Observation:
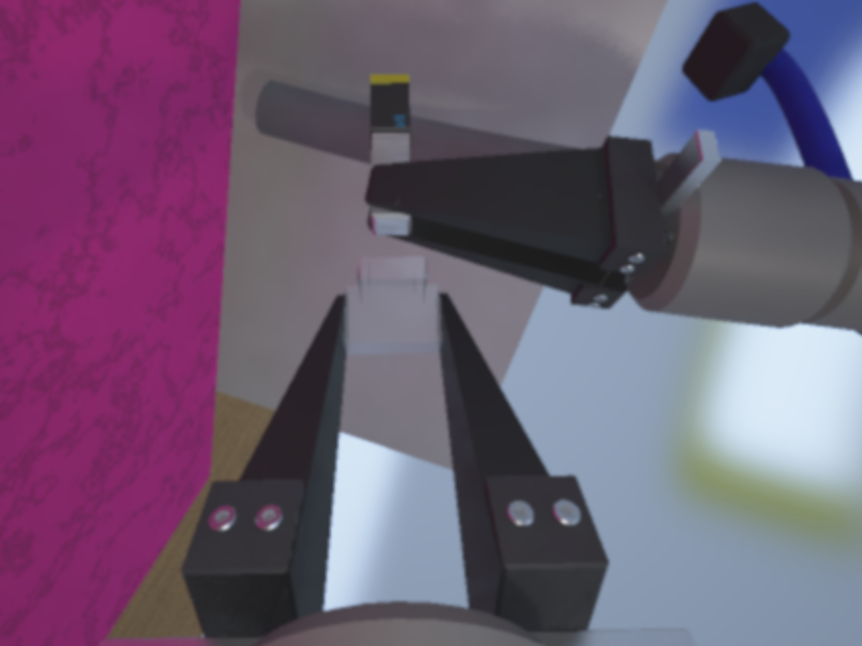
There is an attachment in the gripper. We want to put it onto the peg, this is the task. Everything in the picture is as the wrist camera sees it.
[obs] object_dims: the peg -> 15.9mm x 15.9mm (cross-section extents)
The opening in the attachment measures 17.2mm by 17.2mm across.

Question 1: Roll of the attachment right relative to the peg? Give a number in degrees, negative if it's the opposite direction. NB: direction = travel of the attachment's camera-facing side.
0

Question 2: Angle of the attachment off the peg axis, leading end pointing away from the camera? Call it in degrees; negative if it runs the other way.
0

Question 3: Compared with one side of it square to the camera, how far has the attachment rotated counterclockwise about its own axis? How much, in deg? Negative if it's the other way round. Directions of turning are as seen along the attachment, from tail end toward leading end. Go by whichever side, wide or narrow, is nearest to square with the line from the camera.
0

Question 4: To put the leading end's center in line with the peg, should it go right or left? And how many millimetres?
0 mm
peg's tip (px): (391, 226)
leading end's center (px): (392, 271)
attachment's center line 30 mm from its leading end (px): (393, 347)
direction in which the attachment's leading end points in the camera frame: [-0.01, -0.87, 0.49]
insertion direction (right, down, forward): [-0.01, -0.87, 0.49]

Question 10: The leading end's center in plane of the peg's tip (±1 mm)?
no
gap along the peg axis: 20 mm
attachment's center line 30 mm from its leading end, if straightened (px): (393, 347)
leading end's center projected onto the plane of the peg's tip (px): (391, 226)
